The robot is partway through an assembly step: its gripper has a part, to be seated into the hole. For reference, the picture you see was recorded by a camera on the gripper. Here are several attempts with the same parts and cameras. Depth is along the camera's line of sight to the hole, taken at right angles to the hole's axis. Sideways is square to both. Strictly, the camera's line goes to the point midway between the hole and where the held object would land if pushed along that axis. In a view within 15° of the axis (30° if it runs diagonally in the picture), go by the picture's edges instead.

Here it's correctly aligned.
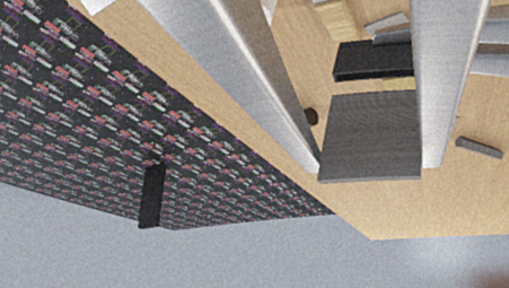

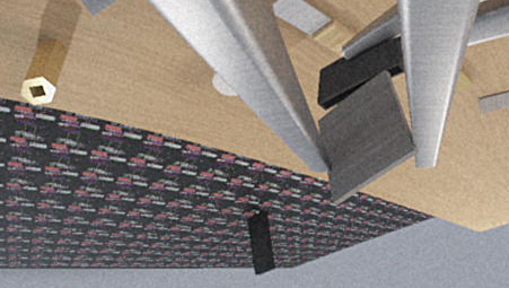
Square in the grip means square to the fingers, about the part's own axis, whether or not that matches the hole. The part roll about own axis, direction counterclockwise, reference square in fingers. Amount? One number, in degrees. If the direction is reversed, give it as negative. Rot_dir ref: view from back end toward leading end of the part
29

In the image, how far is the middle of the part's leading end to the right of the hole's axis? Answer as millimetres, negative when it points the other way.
-3.4
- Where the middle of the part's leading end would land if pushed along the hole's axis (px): (351, 92)
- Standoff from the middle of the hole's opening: 2.9 mm

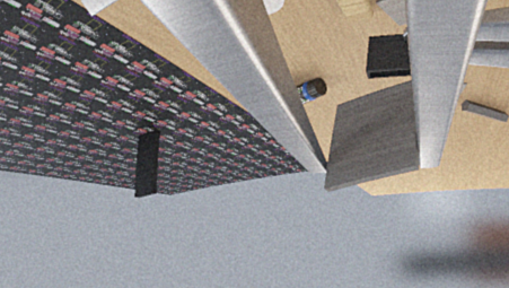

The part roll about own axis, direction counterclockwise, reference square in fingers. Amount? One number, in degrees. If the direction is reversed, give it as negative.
20

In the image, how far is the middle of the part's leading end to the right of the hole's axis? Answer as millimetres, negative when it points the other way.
-14.5
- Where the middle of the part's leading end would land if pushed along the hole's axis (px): (378, 64)
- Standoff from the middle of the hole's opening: 15.9 mm

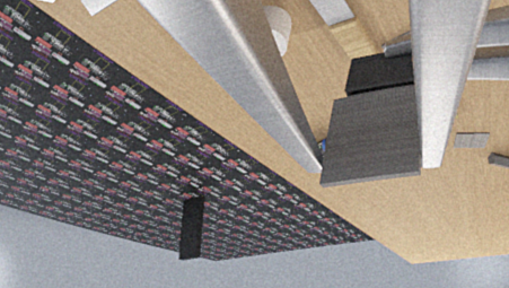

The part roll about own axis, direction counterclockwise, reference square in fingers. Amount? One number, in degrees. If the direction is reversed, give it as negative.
9

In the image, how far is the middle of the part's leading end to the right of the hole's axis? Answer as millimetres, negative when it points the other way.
-6.6
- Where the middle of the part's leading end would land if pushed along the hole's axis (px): (376, 91)
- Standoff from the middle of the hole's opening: 1.2 mm

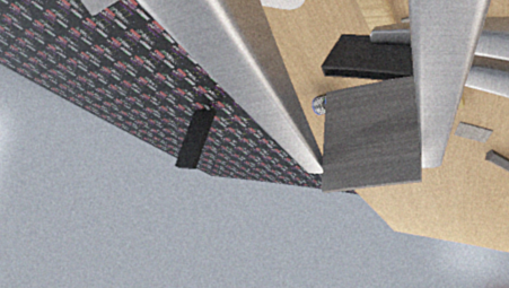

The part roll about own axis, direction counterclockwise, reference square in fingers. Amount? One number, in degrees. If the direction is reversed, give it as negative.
9

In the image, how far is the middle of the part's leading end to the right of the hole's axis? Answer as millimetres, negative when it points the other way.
3.3
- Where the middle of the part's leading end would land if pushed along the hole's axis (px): (375, 76)
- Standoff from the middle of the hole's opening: 5.0 mm

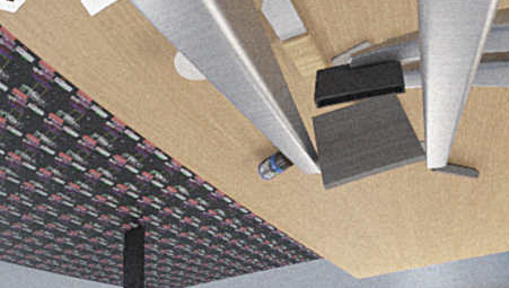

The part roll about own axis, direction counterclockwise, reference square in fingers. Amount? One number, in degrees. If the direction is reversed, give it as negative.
2

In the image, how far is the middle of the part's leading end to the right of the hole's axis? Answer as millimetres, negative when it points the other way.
-2.6
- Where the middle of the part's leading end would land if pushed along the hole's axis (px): (353, 96)
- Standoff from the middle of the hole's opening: 6.8 mm

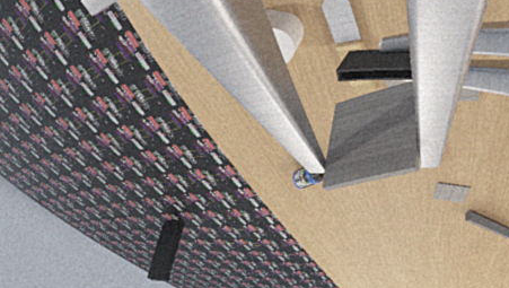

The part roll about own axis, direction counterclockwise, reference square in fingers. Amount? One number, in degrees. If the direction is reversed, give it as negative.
17

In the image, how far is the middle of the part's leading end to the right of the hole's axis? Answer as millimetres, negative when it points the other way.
1.3
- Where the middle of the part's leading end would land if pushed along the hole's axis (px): (381, 79)
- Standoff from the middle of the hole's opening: 12.5 mm

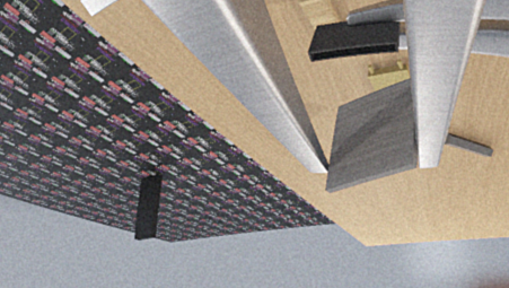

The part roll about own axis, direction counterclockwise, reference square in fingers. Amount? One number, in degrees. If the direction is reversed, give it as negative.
24

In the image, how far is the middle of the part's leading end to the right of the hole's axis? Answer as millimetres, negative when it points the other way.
12.4
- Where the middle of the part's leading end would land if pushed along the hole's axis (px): (379, 60)
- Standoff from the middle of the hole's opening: 22.6 mm
